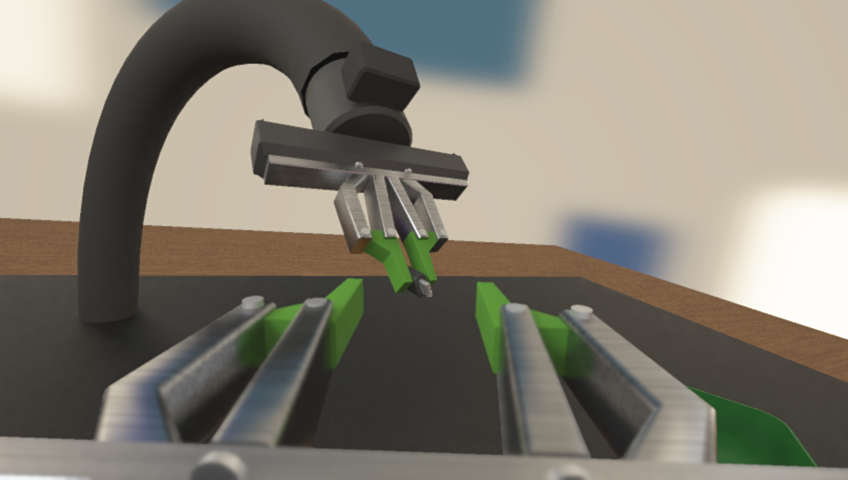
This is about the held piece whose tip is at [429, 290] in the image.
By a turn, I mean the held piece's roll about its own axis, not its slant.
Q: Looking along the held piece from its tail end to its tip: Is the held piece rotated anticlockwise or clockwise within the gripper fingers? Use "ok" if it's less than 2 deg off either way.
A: Clockwise
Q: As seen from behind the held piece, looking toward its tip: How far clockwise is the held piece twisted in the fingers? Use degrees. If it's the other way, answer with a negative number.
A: +23.9
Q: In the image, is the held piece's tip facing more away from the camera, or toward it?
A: Toward
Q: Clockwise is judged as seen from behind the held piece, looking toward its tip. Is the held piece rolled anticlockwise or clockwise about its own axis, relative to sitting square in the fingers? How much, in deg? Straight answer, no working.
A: Clockwise, 23.9 deg
